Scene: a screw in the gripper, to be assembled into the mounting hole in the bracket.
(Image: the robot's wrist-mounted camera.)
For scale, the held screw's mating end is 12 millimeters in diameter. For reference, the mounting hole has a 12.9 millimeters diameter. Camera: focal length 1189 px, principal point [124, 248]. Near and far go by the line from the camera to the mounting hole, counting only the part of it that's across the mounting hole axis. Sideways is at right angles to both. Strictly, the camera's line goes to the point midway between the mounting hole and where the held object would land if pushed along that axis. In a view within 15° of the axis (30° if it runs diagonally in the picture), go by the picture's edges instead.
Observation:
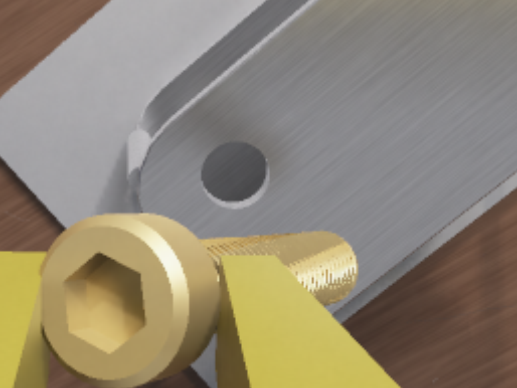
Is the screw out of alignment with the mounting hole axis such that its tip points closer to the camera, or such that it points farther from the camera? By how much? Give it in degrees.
25° farther

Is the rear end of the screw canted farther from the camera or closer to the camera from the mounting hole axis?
Closer

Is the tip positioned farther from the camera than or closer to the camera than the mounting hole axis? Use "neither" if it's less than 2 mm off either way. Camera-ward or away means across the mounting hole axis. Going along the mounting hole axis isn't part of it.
Farther

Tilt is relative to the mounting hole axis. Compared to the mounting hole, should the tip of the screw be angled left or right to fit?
Left.

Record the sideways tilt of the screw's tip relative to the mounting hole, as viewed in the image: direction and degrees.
Right, 19°
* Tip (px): [322, 268]
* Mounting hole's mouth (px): [235, 175]
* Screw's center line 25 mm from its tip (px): [263, 277]
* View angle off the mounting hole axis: 14°
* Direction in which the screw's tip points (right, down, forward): [0.47, -0.04, 0.88]
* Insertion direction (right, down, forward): [0.00, -0.28, 0.96]

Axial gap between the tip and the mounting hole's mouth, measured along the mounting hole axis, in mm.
Can't tell exactly from nearly end-on: probably 18 to 41 mm. A look from the side would help.
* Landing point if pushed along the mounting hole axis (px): [290, 206]
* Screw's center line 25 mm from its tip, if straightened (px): [351, 322]
